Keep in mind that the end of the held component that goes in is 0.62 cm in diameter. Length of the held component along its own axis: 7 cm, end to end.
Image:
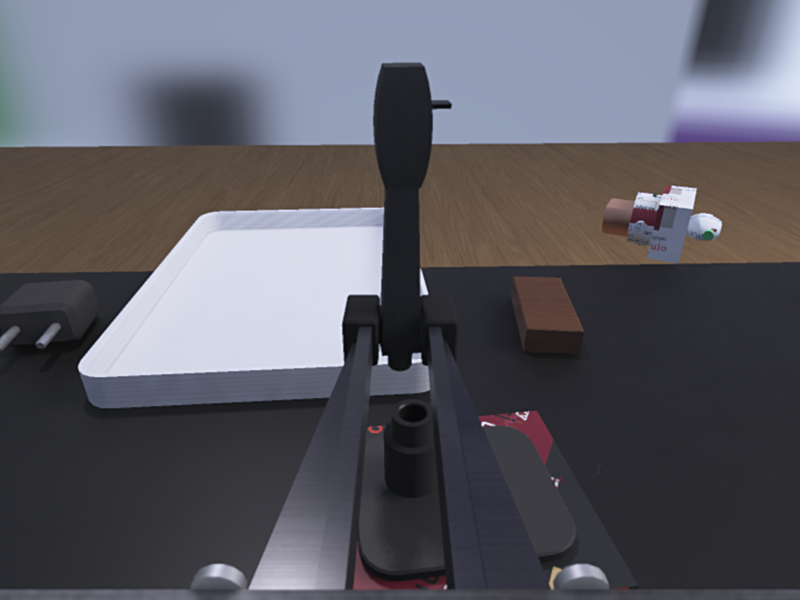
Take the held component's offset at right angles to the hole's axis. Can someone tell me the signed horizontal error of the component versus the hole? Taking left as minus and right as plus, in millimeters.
-3.3 mm
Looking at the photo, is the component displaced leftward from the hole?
Yes
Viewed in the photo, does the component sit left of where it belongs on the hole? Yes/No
Yes
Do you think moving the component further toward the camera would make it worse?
No
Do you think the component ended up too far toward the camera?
No
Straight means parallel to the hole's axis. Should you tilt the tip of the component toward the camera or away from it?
toward
